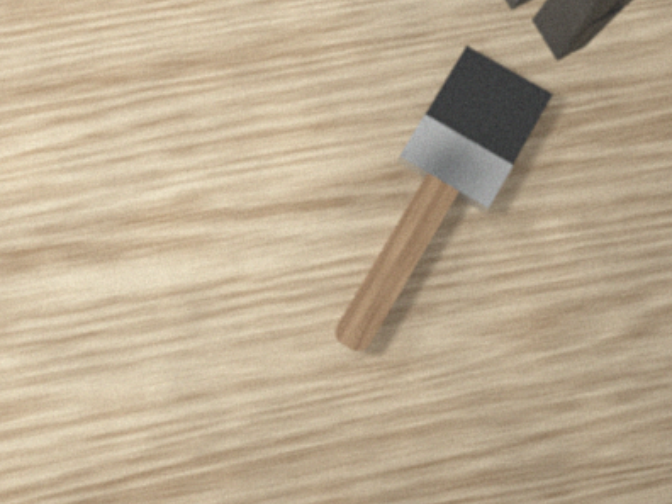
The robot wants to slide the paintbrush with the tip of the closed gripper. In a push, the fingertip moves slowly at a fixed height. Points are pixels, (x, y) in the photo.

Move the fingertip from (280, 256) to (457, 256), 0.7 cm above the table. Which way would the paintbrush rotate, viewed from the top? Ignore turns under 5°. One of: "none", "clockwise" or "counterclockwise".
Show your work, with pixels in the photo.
In the photo, it goes mostly right.
The center of mass is at (446, 176).
The push's line passes below the center of mass.
Pushing right, below the center of mass, turns it counterclockwise.
Answer: counterclockwise
